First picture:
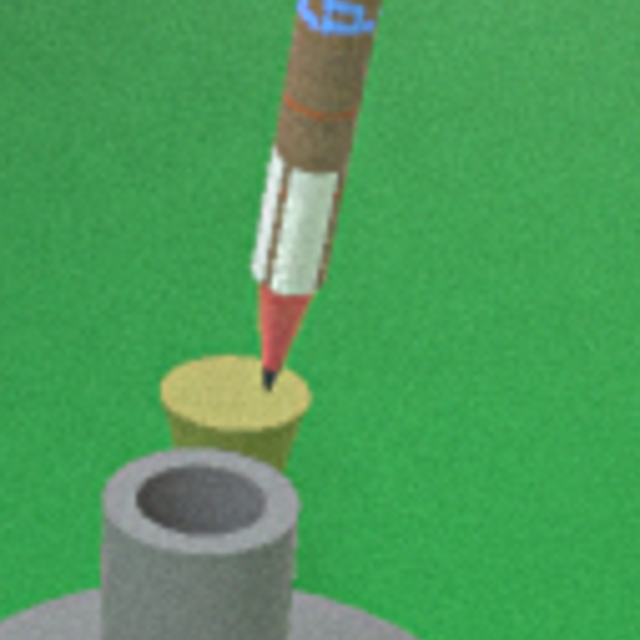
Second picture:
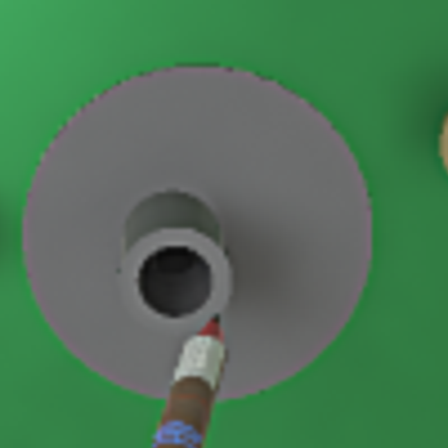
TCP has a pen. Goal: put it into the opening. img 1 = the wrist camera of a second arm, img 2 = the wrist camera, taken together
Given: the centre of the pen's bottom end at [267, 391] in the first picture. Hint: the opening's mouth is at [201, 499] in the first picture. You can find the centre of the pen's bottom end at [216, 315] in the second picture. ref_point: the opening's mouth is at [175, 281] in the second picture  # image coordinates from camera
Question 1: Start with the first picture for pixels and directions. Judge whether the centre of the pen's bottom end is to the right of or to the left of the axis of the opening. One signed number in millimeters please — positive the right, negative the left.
6.6
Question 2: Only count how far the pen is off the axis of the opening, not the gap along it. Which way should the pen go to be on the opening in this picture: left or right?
left
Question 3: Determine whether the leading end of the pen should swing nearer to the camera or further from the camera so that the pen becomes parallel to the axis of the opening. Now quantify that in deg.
nearer, 13°
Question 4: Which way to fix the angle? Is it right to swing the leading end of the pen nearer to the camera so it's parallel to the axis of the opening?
yes
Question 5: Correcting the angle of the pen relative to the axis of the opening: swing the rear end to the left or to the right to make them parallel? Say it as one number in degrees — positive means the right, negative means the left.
-5
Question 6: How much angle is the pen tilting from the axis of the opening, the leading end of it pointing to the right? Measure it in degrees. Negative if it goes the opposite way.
-5
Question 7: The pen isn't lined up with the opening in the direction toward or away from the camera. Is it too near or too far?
Too far
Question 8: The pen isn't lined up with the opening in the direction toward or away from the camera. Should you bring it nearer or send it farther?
Nearer
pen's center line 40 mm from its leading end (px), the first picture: [322, 93]
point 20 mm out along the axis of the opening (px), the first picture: [209, 340]
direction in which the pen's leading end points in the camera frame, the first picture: [-0.12, 0.59, 0.80]
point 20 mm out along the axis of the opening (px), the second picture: [177, 307]
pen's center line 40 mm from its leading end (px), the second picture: [186, 415]
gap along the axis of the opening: 11.1 mm
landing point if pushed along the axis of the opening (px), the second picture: [213, 301]
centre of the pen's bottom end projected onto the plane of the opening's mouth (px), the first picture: [261, 478]
